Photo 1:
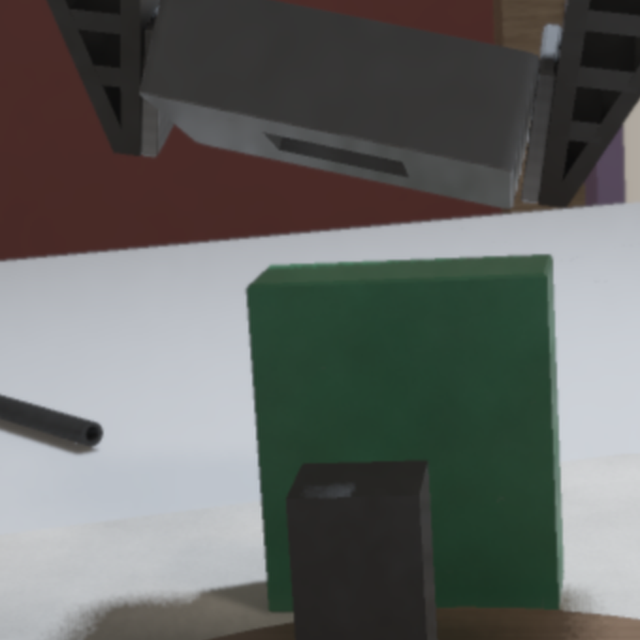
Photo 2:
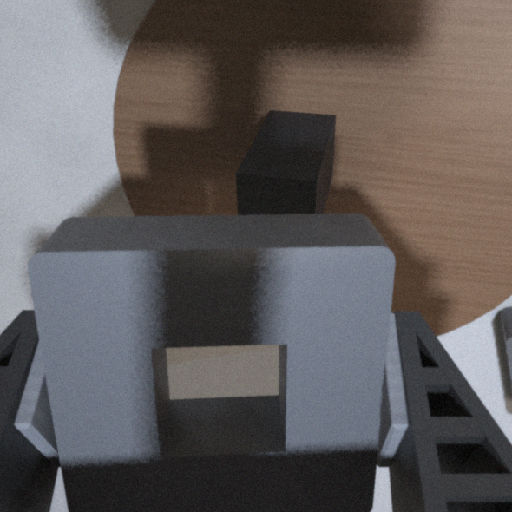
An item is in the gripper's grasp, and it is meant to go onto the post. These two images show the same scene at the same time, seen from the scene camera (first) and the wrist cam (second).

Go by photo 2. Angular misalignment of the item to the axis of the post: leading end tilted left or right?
left
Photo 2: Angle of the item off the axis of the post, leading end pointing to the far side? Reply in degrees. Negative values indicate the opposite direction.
18
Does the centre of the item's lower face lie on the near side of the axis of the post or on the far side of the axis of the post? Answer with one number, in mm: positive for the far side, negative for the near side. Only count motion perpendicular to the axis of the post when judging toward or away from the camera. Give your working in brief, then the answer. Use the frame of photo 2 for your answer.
Photo 2: leading end at [223, 350], post at [276, 212]
Photo 1: leading end at [338, 155], post at [358, 478]
Let g be the gap along the axis, d the offset away from photo 2's camera, and s the offset to the right in photo 2
s ≈ -0.1 mm
In photo 2 it looks 25.3 mm out along the axis: 0.54 g + 0.84 d = 25.3
In photo 1 it looks 44.6 mm out along the axis: 0.96 g - 0.24 d - 0.11 s = 44.6
Solving: g = 46.5 mm, d = 0.2 mm
=> 0.2
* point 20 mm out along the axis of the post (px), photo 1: [350, 342]
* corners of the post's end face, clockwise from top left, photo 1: [302, 463], [427, 460], [419, 495], [285, 498]
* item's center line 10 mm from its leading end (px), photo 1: [354, 84]
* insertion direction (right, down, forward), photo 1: [0.07, 0.97, 0.22]
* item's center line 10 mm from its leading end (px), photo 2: [222, 383]
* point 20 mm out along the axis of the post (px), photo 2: [257, 261]
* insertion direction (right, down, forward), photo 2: [0.17, -0.57, 0.80]
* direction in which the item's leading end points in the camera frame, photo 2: [-0.10, -0.38, 0.92]
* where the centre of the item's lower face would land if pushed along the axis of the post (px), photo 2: [275, 213]
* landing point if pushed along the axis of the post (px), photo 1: [357, 479]
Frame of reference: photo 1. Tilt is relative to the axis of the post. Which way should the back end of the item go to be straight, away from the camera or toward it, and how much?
Toward the camera, 12 degrees.
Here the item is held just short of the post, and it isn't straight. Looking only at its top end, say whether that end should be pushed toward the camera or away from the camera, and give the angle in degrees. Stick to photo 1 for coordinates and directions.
Toward the camera, 12°
